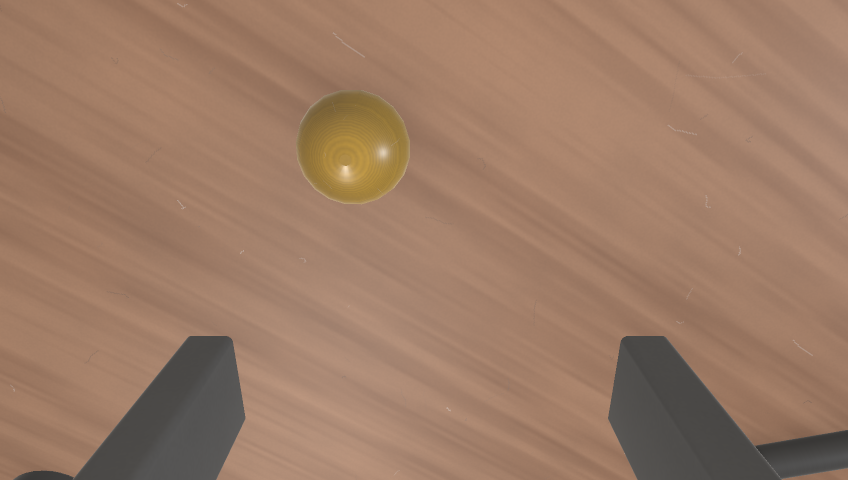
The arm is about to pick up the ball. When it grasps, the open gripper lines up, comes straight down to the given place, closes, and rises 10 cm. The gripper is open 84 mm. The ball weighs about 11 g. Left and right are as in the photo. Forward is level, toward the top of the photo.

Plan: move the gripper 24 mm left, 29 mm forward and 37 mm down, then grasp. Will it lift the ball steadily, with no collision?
No
